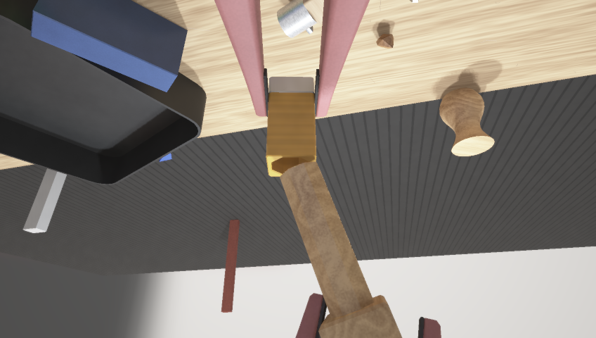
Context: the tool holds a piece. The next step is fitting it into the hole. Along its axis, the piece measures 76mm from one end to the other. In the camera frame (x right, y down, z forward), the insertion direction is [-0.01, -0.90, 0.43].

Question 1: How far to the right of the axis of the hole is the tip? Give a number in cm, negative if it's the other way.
0.3
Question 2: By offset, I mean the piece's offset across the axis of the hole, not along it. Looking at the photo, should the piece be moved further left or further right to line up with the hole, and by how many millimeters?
Further left, 3 mm
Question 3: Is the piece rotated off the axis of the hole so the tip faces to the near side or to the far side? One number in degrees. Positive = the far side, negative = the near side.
-6
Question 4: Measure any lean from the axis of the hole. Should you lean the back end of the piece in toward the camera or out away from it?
toward
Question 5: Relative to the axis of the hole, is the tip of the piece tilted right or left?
Left
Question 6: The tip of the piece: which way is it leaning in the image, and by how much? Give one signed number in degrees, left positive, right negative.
20°
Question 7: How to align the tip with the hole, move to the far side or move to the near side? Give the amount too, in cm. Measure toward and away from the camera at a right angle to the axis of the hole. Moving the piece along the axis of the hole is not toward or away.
Far side, 0.7 cm
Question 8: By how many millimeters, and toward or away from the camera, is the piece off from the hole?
7 mm toward the camera.
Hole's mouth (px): (291, 167)
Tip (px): (299, 170)
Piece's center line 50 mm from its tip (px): (349, 301)
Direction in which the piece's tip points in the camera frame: [-0.35, -0.89, 0.31]
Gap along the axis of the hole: 0.5 cm
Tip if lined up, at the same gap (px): (291, 178)
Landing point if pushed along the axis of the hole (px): (298, 159)
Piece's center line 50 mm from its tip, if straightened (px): (300, 311)
